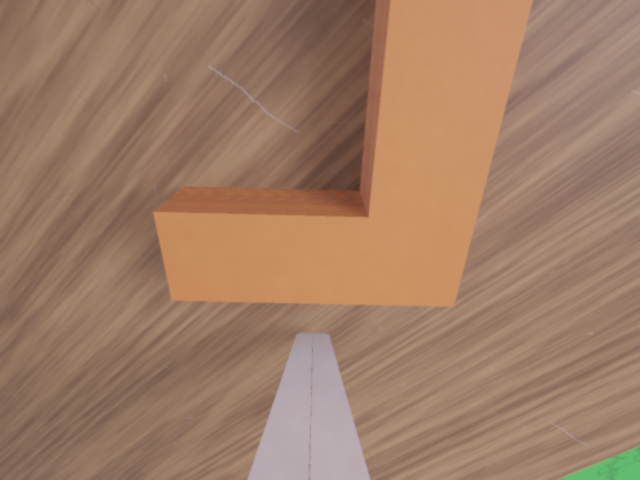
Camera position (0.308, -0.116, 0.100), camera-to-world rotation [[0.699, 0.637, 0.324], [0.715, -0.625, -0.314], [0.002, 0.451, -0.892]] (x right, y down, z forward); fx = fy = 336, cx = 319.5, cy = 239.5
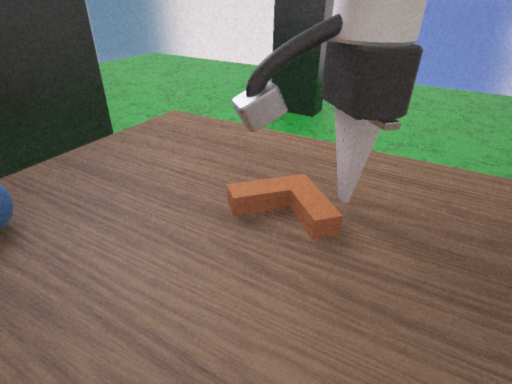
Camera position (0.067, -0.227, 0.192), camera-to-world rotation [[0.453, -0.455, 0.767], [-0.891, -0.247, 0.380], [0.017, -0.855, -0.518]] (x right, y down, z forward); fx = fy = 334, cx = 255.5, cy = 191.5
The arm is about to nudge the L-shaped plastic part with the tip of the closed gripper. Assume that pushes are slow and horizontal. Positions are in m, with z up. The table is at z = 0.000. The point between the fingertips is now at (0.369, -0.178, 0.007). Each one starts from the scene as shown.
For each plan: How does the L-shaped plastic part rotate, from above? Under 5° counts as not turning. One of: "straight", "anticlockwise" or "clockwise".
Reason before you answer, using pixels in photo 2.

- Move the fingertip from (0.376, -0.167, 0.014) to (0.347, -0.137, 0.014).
Center of mass: (286, 200)
Path: (335, 189) to (298, 194)
Looking along the push, its line passes 0.002 m right of the center of mass.
That leaves almost no lever to turn it.
Answer: straight

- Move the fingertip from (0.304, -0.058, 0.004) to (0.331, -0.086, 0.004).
Center of mass: (286, 200)
Path: (210, 203) to (247, 197)
Looking along the push, its line passes 0.025 m left of the center of mass.
Pushing on the left turns it clockwise.
Answer: clockwise
